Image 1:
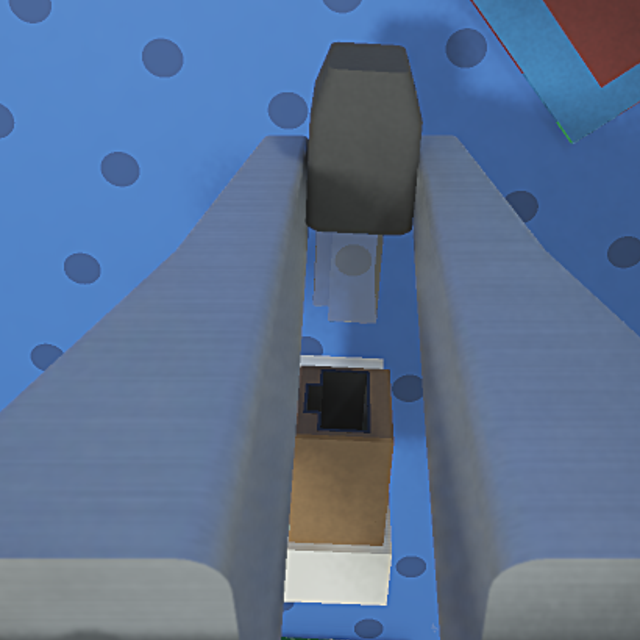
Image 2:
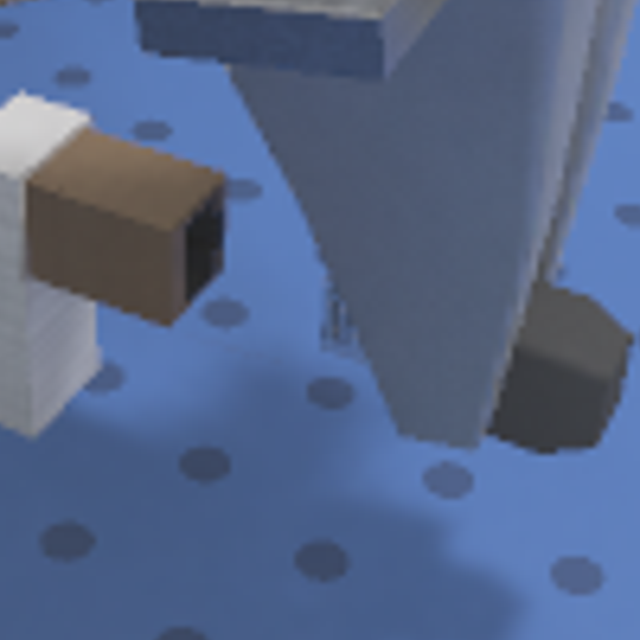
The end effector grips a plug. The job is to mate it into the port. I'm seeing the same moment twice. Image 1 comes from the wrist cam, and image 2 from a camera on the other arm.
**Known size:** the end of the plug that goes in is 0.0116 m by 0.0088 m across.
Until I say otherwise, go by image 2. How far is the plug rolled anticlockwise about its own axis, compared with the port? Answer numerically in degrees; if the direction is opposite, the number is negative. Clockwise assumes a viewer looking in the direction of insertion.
0
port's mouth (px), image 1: (344, 399)
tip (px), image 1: (352, 297)
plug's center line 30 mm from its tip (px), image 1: (365, 102)
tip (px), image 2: (333, 297)
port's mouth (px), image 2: (199, 251)
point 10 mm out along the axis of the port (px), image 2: (270, 275)
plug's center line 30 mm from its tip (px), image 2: (564, 375)
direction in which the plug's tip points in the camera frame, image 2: [-0.87, -0.30, 0.39]
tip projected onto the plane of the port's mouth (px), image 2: (199, 251)
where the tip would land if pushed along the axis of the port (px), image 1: (344, 399)
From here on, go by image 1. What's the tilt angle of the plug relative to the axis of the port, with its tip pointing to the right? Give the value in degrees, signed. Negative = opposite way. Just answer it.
0
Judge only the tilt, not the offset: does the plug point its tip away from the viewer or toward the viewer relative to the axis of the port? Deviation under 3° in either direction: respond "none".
none
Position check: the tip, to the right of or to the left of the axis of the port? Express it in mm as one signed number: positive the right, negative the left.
0
